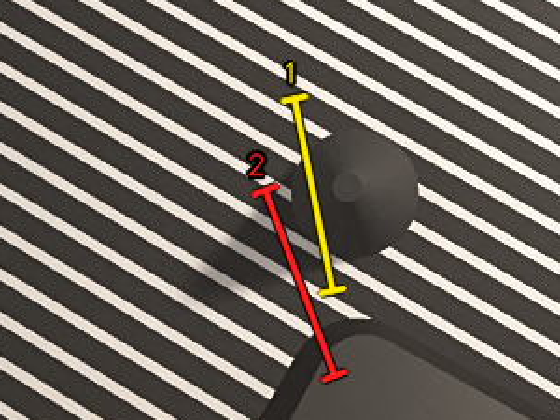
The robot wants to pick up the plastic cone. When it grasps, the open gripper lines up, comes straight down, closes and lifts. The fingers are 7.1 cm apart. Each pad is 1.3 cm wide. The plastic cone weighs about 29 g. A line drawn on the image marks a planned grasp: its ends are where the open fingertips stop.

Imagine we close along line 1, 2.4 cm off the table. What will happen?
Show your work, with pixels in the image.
Open fingertips: [294, 98] and [332, 290]
Way in: clear.
The fingers overlap it by 1.1 cm from their tips.
They meet a corner or a slope.
That's too steep for friction to hold.
Answer: It slips out of the fingers as they lift.
